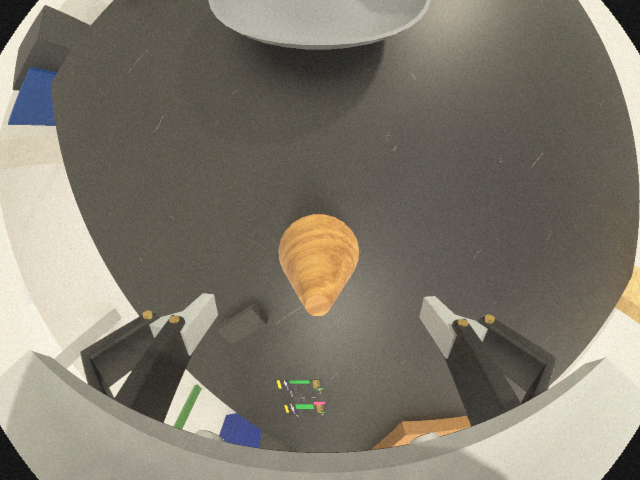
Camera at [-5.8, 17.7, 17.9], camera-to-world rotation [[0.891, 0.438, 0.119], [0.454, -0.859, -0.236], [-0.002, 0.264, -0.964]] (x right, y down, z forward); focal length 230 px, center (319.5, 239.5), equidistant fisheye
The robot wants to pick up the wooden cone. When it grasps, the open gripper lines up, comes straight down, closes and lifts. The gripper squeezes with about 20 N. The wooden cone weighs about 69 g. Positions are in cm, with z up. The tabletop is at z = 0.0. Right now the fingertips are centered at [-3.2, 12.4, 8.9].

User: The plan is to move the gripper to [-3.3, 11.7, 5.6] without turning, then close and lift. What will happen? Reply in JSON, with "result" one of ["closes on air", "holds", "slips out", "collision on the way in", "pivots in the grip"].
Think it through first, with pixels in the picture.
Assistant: Open fingertips: [230, 285] and [393, 288]
Their height above the table: 5.6 cm
Way in: clear.
The fingers overlap it by 2.4 cm from their tips.
Width at the pads: 2.8 cm
Once gripped, the pads press on it about 20° from head-on.
Weight: about 69 g
Center of mass: [318, 265], 0.3 cm horizontally from the middle of where it's gripped
The pads can hold that.
Answer: {"result": "holds"}
